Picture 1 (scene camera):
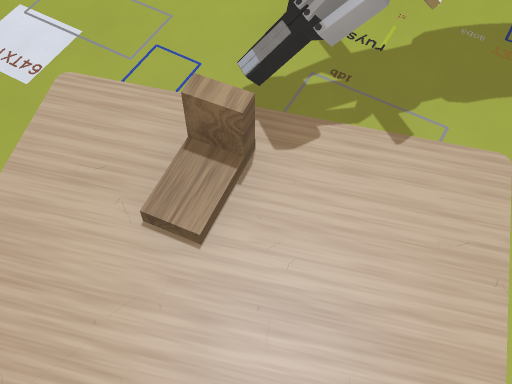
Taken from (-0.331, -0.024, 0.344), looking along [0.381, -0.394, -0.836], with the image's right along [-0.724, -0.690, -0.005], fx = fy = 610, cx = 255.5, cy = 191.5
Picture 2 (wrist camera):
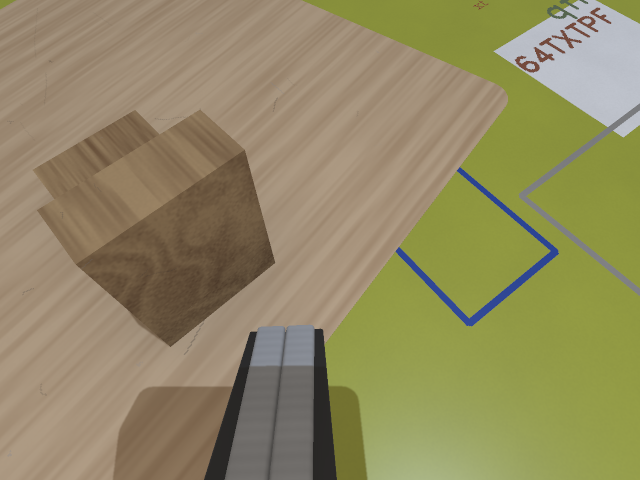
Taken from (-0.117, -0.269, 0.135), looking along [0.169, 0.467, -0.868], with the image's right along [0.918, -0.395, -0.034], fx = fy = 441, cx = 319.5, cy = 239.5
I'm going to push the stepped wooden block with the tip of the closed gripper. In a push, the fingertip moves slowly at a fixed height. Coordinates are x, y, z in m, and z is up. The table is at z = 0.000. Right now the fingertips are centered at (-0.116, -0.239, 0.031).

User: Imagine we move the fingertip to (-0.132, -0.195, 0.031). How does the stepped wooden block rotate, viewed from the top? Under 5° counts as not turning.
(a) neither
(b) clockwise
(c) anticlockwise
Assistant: a

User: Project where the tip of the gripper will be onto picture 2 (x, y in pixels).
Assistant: (175, 235)
